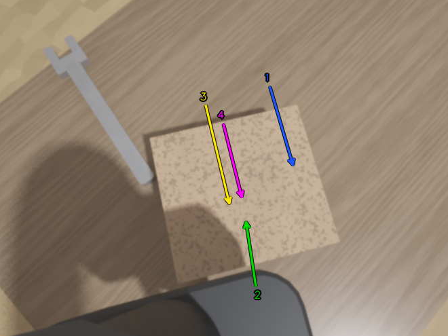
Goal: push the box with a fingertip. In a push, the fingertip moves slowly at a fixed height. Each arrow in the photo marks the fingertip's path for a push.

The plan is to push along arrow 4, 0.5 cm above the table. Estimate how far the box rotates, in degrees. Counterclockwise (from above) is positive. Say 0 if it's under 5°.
0
